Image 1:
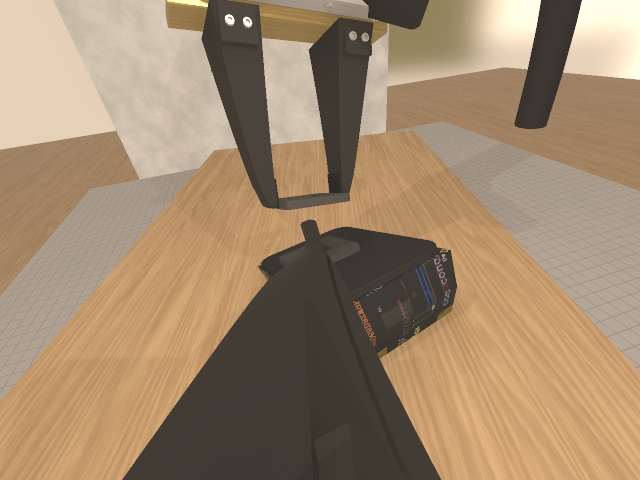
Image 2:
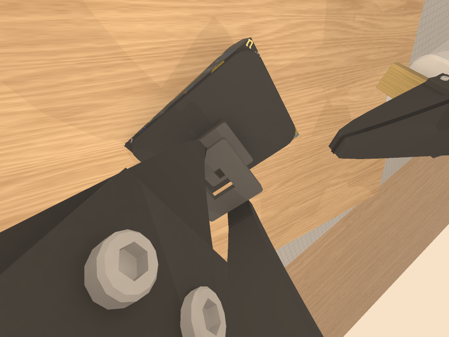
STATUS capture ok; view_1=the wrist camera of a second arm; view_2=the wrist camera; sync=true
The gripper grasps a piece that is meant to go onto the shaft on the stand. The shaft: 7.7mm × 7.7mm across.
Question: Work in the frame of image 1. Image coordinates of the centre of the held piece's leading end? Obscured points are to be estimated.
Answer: (306, 204)

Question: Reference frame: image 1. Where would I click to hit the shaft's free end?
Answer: (307, 221)

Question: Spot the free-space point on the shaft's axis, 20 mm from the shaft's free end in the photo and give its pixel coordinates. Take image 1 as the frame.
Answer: (297, 190)

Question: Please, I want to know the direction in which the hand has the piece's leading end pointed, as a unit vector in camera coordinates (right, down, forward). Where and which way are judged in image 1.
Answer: [0.10, 0.97, 0.20]

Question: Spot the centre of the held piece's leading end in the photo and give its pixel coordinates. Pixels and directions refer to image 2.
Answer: (217, 180)

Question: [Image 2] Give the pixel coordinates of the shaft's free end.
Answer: (221, 173)

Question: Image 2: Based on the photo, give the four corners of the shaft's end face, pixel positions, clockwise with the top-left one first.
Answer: (216, 173), (222, 168), (227, 173), (220, 177)

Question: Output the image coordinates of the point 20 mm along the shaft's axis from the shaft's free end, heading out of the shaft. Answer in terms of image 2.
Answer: (225, 193)

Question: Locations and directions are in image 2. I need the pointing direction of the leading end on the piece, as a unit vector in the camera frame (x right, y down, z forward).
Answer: [-0.02, -0.41, 0.91]

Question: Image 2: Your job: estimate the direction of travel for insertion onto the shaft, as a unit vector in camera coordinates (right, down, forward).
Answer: [-0.13, -0.55, 0.83]

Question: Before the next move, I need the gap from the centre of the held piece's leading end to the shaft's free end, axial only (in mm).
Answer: 10

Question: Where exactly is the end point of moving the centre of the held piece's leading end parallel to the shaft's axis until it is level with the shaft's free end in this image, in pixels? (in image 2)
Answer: (215, 171)

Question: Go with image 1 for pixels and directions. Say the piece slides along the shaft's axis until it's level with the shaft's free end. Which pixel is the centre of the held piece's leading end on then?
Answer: (310, 218)

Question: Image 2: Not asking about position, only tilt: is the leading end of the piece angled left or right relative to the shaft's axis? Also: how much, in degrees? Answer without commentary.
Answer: 5° right

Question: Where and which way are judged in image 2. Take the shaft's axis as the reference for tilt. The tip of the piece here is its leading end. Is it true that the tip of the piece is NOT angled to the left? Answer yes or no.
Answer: yes

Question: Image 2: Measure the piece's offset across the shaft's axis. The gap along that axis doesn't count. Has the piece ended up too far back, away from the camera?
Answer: No

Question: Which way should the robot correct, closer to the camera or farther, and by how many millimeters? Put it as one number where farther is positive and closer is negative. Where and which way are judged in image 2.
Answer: +2 mm

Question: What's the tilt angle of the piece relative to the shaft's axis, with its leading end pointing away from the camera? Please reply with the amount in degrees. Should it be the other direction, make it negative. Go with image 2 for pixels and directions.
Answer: 10

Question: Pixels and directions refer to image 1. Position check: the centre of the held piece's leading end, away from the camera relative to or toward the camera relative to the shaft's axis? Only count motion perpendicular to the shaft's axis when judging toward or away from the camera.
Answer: Away

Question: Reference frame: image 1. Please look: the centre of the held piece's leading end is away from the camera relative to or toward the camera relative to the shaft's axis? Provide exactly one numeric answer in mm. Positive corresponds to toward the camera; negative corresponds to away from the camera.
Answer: -3

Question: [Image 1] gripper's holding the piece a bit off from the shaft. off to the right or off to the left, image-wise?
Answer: to the right

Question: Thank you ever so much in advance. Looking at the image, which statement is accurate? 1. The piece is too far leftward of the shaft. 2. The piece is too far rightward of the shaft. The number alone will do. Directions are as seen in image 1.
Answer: 2
